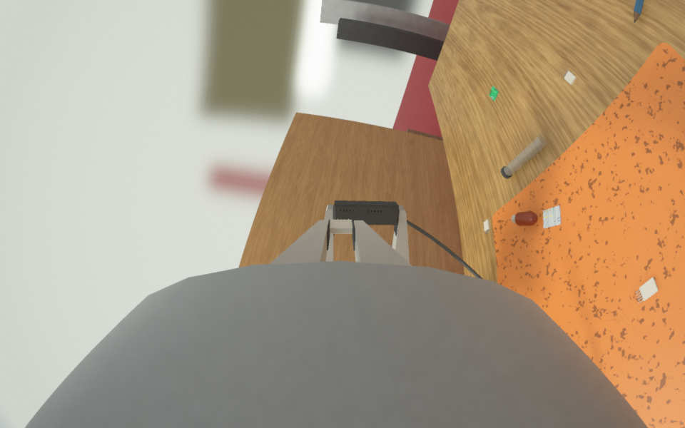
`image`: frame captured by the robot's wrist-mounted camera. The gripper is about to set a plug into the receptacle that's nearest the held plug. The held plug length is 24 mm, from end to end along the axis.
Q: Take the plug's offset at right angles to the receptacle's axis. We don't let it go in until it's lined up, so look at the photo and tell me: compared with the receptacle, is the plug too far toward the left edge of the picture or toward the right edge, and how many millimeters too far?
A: Toward the left edge, 4.3 mm

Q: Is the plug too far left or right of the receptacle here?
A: left

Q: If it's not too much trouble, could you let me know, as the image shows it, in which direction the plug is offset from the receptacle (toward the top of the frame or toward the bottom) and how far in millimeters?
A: Toward the top of the frame, 1.6 mm

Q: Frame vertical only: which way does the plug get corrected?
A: Toward the bottom
